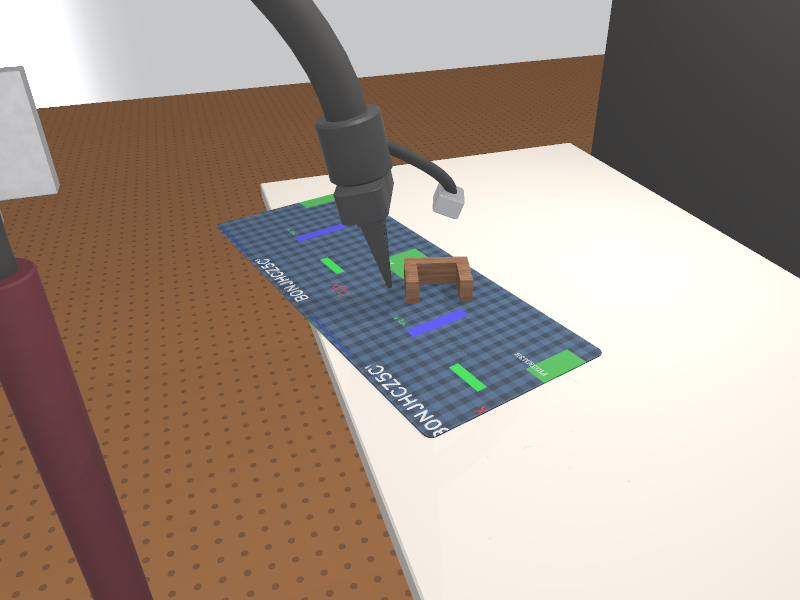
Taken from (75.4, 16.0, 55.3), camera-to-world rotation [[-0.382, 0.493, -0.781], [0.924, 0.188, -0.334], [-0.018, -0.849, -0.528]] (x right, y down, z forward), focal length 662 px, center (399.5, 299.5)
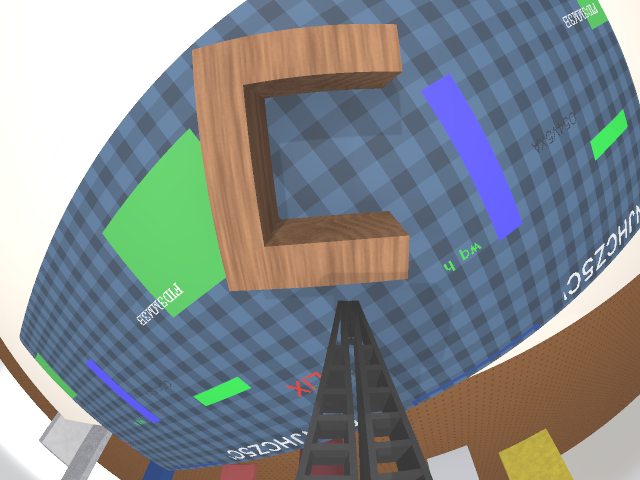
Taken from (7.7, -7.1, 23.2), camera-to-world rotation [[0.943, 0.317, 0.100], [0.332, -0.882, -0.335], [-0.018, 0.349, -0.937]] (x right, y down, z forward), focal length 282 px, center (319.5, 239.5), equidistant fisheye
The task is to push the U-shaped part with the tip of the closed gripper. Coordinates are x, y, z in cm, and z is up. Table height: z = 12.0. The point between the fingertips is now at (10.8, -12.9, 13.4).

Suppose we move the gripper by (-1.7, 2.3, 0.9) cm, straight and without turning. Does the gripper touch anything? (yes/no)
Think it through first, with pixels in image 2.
Path of the gripper's tip: (347, 304) to (330, 252)
Height above the table: 1.4 cm to 2.3 cm
After 1.9 cm, a finger hits the U-shaped part at (326, 270).
Answer: yes

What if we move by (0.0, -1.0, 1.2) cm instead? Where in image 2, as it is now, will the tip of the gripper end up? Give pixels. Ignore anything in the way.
(340, 339)

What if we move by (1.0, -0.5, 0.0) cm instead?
(364, 320)

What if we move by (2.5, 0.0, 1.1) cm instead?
(406, 335)

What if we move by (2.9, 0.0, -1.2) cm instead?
(401, 306)

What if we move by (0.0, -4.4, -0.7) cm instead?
(314, 362)

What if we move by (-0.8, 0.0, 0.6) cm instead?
(330, 307)
